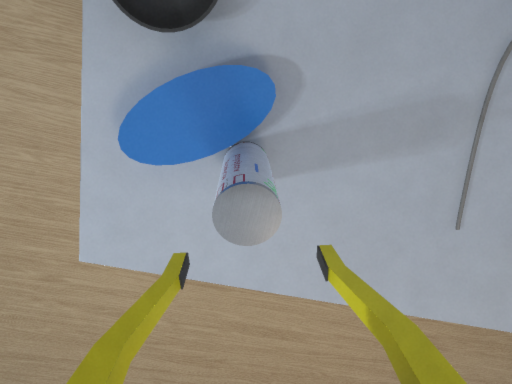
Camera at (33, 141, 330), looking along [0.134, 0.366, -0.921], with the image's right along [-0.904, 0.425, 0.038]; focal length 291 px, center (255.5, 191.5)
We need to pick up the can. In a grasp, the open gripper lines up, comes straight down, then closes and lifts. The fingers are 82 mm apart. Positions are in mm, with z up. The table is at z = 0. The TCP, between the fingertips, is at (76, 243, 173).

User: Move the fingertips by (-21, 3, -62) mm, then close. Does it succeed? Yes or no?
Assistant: No
